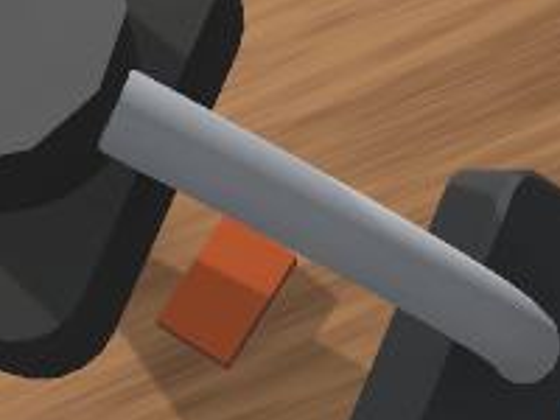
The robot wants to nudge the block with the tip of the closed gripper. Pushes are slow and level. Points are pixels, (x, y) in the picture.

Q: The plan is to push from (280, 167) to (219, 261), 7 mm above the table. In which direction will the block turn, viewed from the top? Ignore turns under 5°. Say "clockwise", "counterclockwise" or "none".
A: counterclockwise
